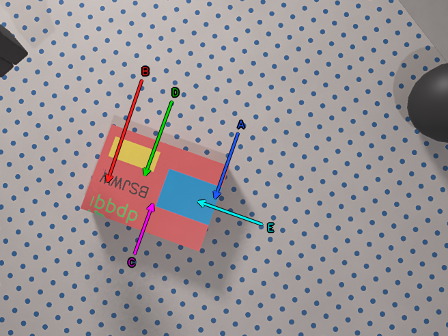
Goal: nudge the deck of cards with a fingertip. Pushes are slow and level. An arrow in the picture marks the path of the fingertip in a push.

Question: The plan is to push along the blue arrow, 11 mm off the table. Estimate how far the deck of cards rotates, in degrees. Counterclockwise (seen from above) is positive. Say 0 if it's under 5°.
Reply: -28
